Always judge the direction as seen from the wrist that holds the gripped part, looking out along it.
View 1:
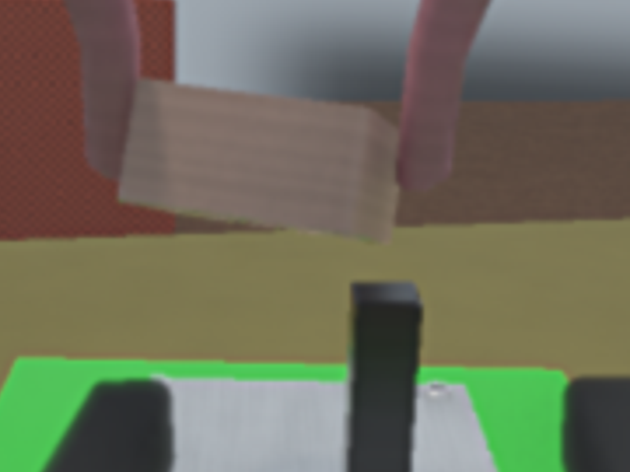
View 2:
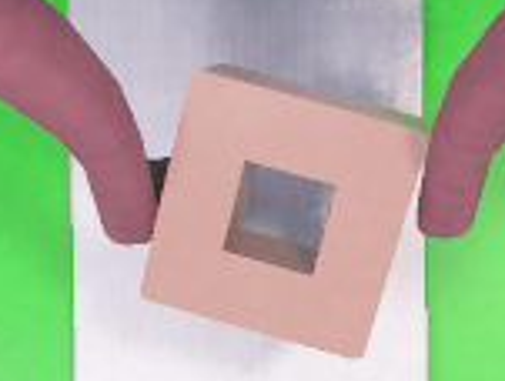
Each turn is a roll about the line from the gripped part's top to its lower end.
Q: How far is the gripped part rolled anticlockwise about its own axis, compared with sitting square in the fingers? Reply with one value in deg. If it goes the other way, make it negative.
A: -16
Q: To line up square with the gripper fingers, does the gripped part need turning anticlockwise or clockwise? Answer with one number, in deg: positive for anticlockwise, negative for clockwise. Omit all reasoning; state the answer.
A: +16
